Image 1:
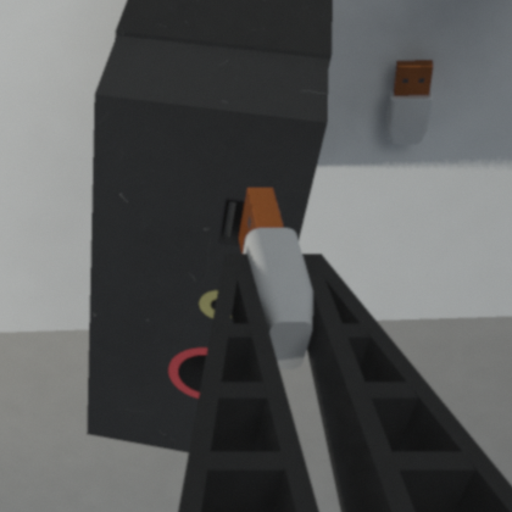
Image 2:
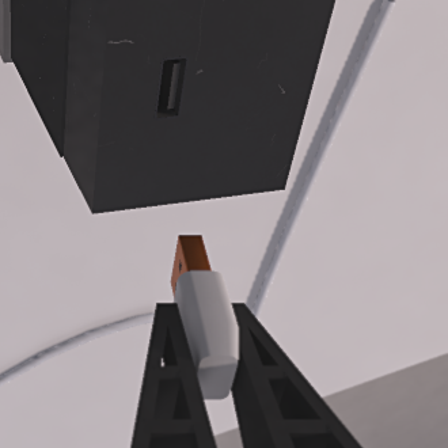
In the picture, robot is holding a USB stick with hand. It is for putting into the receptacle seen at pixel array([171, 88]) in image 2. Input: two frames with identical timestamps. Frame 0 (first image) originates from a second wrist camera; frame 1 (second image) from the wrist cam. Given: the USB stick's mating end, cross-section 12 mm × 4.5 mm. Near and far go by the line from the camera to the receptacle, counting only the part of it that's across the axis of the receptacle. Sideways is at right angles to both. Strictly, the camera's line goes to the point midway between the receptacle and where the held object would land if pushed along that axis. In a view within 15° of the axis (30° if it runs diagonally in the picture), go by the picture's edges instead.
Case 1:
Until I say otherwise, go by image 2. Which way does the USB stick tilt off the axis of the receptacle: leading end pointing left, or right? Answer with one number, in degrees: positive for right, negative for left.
11
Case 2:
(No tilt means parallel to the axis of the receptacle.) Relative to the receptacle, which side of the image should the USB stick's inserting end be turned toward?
Left
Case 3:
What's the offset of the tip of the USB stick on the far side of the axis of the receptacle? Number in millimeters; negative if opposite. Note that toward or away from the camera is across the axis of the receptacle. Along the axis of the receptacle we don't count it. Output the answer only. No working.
17
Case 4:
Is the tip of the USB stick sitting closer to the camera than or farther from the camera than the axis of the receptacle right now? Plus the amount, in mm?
farther, 17 mm
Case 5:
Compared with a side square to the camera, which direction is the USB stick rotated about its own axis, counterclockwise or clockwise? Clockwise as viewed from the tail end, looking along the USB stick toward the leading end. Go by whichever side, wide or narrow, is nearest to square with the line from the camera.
clockwise
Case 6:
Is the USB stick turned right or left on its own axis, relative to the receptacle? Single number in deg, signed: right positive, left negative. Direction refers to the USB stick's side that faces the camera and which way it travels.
0
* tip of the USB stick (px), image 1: (255,213)
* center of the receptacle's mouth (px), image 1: (233,222)
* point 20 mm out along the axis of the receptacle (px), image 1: (224,285)
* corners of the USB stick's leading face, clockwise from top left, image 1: (247,186), (273,186), (262,239), (238,239)
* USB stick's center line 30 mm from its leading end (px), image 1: (285,337)
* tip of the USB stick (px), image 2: (185,258)
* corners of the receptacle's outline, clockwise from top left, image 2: (163,60), (186,58), (177,115), (156,118)
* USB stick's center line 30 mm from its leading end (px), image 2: (213,370)
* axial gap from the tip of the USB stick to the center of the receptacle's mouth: 25 mm
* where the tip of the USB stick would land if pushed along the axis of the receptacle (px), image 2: (143,190)
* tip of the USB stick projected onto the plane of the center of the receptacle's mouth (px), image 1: (264,135)
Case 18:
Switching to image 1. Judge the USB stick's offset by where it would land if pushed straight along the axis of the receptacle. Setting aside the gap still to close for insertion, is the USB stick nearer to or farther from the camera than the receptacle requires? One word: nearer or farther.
nearer
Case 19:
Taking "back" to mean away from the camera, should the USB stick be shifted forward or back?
back
